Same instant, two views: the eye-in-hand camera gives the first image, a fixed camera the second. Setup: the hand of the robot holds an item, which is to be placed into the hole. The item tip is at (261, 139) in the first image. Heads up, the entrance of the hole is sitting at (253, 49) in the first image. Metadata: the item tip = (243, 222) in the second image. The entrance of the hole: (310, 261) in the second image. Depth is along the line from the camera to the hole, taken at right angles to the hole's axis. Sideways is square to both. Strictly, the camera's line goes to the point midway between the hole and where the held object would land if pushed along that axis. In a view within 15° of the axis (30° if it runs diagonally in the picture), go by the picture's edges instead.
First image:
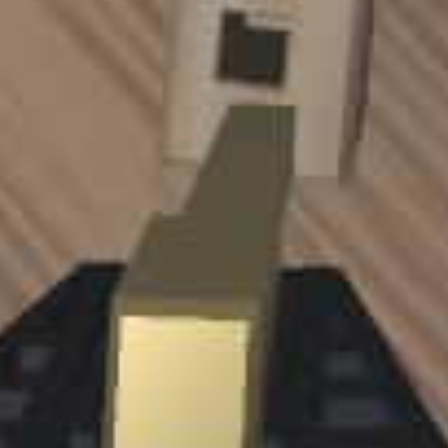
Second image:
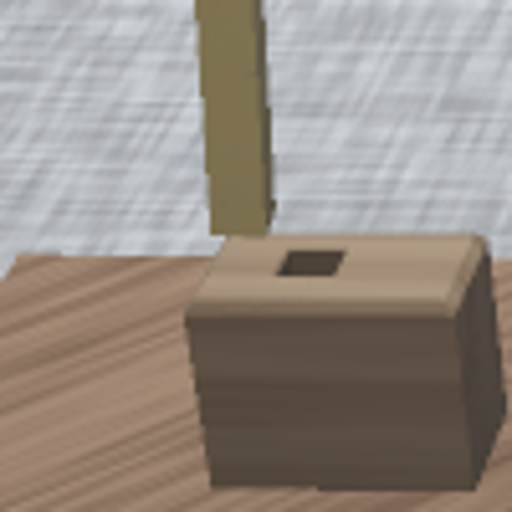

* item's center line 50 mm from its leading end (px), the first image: (219, 268)
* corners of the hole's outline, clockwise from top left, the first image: (223, 11), (290, 19), (282, 88), (216, 80)
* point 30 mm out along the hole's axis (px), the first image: (215, 125)
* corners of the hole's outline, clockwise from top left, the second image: (289, 248), (346, 248), (332, 274), (275, 274)
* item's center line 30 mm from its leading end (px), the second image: (231, 25)
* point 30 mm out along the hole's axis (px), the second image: (282, 62)
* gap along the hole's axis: 7 mm
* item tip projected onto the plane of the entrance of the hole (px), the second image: (250, 270)
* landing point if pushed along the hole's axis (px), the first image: (269, 120)

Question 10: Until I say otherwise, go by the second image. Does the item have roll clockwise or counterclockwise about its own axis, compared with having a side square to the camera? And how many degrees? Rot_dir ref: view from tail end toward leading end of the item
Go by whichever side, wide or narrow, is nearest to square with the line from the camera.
Hard to tell from this view: somewhere between 40 degrees clockwise and 2 degrees counterclockwise. A closer look or another angle would help.

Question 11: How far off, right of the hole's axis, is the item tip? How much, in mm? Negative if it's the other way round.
-9

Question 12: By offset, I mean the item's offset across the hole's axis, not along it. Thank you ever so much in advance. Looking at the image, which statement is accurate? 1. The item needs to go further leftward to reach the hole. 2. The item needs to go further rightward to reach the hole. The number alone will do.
2

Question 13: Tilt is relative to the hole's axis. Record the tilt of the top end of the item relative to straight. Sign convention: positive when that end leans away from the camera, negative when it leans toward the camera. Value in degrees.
-4°

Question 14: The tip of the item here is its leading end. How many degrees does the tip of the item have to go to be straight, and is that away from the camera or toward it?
4°, toward the camera

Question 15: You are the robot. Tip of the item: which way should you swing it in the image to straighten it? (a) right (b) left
a

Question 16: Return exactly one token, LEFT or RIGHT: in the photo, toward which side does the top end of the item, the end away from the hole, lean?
RIGHT

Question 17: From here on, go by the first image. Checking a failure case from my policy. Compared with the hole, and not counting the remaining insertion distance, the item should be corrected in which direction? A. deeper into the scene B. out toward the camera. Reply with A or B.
B

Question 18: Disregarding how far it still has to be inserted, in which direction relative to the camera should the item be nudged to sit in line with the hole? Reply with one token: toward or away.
toward
